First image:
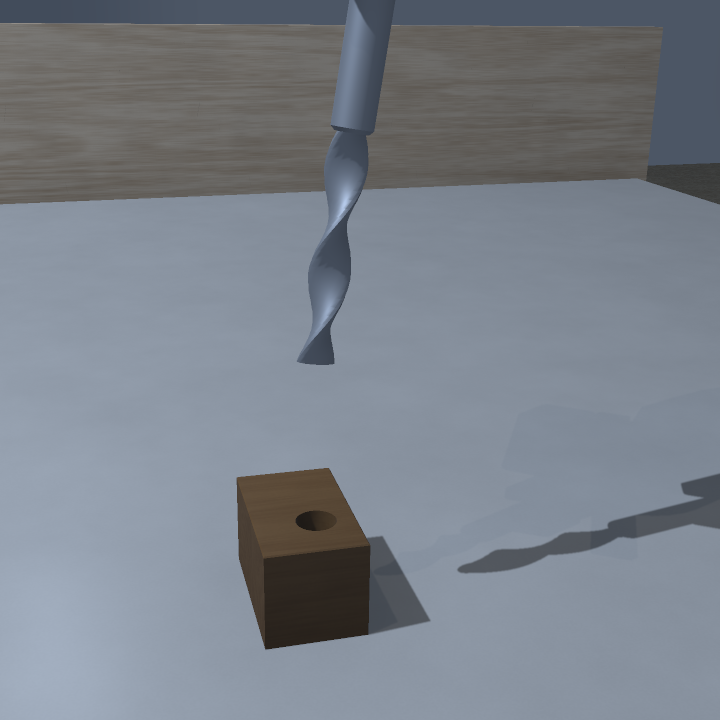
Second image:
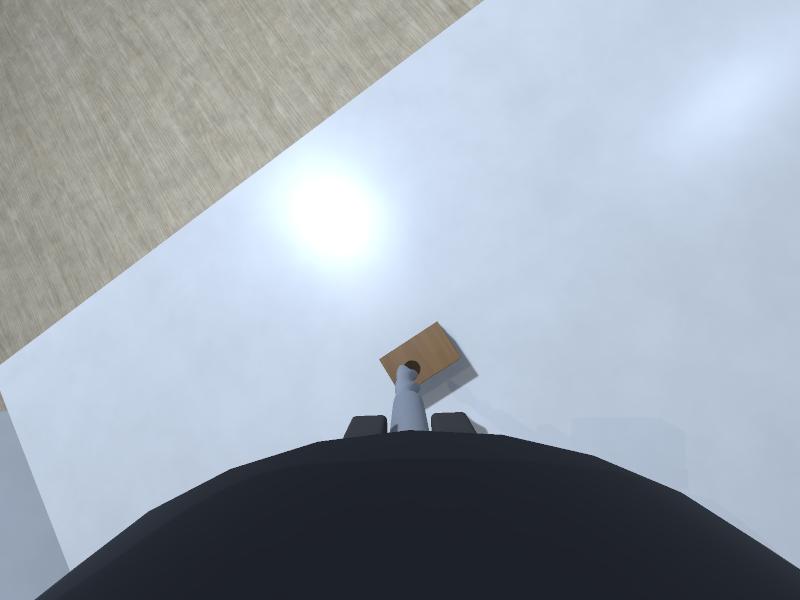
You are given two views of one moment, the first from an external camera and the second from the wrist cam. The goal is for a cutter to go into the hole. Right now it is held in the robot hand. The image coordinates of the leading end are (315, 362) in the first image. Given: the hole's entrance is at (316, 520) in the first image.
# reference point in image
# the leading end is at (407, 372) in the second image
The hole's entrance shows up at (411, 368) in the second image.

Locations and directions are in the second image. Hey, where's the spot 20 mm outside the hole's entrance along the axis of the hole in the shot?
(408, 370)
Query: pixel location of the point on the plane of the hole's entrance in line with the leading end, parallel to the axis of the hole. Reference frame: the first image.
(315, 515)
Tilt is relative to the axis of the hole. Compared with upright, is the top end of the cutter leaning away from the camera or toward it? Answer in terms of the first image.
away
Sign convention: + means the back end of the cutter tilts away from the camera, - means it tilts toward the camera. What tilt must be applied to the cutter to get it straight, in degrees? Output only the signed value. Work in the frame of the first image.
-6
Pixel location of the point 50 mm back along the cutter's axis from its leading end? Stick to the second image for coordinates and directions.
(407, 393)
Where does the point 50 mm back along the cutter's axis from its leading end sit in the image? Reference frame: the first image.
(341, 200)
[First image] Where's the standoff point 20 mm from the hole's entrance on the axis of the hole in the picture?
(316, 464)
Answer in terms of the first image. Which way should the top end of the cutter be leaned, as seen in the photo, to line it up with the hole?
Left
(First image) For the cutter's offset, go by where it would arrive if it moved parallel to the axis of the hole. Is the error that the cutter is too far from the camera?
Yes
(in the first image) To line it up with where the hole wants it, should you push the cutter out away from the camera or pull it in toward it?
Pull in
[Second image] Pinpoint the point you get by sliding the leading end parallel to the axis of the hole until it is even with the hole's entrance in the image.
(416, 367)
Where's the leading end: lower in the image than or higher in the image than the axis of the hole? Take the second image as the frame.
Higher
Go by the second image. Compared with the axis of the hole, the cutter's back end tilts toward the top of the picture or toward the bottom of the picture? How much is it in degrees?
Down, 6°
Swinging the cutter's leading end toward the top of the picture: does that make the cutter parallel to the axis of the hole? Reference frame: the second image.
No
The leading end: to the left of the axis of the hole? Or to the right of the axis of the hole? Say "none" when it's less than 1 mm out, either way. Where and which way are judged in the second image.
Right
